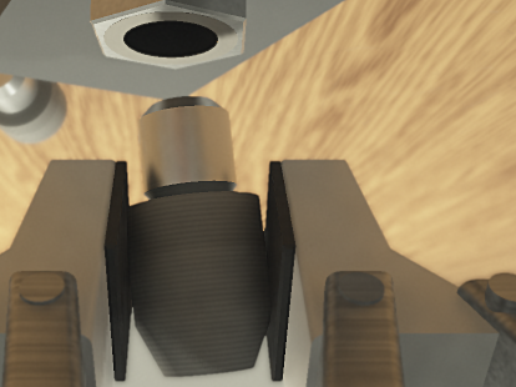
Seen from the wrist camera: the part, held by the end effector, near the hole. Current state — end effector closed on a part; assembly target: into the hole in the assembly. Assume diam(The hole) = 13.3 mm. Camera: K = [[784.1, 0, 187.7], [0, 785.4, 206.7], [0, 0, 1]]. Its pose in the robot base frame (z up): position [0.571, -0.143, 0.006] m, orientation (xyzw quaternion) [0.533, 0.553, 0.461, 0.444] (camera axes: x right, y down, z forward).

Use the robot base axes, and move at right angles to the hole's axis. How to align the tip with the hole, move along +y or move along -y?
-y
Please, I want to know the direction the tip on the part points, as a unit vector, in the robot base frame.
[-0.03, -0.10, -0.99]
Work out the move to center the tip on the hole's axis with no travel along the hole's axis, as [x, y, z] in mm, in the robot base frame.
[-1.7, -1.6, 0.0]
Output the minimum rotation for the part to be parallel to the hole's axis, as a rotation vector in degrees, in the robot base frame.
[6, -2, 0]
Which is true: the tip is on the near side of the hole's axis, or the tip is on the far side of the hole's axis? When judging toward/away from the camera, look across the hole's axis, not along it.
Far side
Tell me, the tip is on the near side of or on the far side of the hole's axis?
Far side
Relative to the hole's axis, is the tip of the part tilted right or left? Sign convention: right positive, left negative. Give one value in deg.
-6
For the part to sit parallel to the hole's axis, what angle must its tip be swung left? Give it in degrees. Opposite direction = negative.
-6
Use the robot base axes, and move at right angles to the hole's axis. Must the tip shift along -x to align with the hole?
Yes
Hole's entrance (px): (170, 40)
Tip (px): (181, 105)
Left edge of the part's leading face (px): (149, 108)
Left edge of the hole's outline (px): (123, 39)
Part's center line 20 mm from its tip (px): (196, 247)
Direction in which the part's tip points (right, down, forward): [-0.10, -0.98, 0.14]
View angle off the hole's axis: 68 degrees
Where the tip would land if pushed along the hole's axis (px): (181, 44)
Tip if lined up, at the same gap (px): (170, 101)
